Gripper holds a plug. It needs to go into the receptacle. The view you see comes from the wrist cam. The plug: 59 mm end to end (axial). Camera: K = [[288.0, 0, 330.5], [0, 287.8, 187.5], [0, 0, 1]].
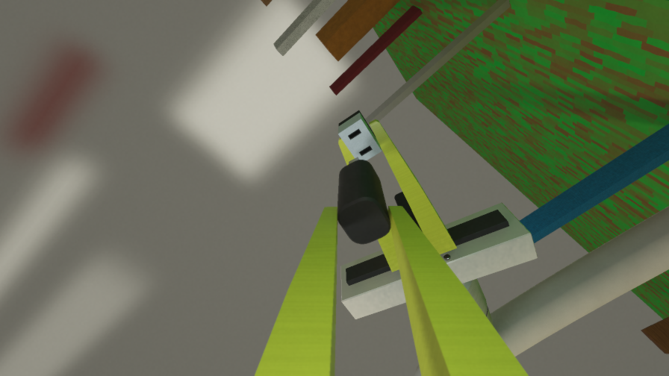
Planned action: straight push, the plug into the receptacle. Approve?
No. Roll the plug 4 degrees anticlockwise, as seen from its back end. Move the plug 3.0 mm to the right and 14.0 mm nearer to the camera. Then push it straight in.
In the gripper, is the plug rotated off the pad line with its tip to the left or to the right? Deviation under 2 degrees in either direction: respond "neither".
neither
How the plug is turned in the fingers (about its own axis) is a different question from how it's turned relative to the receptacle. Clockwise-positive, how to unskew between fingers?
+29°
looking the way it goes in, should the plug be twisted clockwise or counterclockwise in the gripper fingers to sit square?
clockwise
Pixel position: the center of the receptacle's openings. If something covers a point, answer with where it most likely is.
[360, 142]
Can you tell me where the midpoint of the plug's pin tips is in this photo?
[358, 168]
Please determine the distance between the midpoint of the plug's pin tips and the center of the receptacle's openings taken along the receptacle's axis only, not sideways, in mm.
6.2 mm
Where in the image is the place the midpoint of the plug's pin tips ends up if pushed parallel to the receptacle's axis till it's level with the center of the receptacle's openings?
[358, 164]
